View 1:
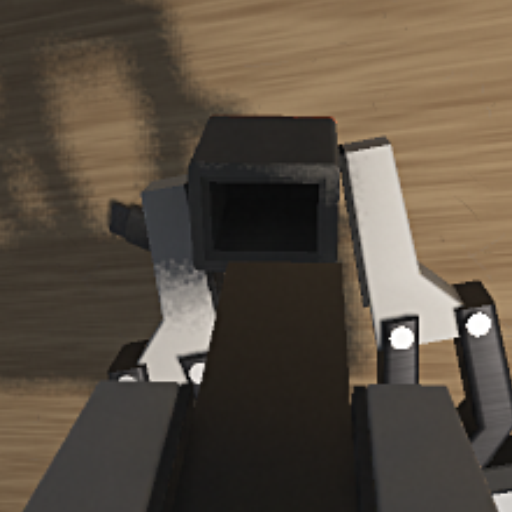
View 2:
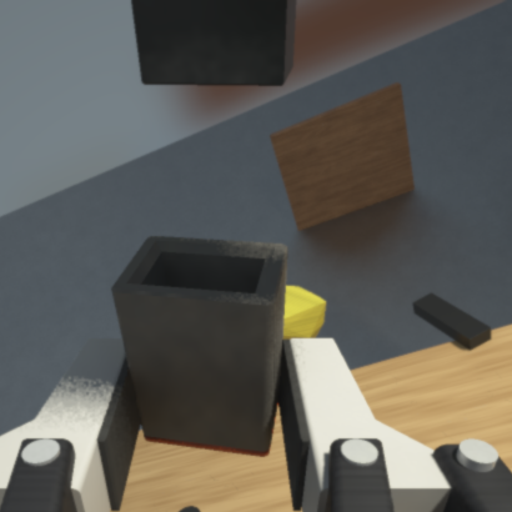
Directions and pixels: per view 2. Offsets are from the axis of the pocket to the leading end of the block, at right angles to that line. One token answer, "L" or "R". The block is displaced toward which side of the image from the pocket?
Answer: R

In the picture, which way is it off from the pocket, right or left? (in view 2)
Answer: right

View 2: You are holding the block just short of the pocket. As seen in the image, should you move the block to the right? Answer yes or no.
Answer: No

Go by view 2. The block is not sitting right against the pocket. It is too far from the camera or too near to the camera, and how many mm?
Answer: Too near to the camera, by 3.2 mm.

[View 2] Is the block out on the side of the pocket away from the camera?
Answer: No
